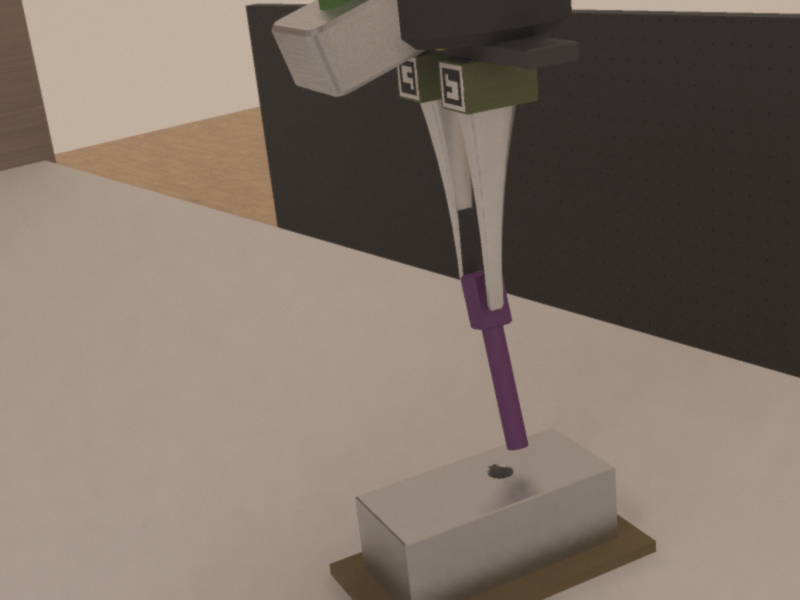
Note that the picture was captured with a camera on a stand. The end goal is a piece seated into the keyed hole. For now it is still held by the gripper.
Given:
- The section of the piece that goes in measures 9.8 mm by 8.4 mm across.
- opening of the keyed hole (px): [500, 471]
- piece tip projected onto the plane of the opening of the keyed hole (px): [519, 467]
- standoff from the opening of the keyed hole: 8.9 mm
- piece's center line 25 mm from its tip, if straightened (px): [513, 388]
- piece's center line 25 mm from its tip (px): [504, 383]
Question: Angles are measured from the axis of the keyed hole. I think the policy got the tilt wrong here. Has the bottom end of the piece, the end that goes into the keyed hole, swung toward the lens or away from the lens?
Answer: toward
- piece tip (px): [517, 447]
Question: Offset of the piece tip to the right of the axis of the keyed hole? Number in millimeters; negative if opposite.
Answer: 7.3
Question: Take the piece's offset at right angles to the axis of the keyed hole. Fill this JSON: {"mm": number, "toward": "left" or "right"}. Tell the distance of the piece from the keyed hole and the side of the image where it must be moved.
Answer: {"mm": 7.3, "toward": "left"}
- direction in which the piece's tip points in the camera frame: [0.21, 0.97, 0.08]
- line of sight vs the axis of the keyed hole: 61°
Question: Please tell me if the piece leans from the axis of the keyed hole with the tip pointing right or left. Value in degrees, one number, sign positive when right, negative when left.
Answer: 8
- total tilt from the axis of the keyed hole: 17°
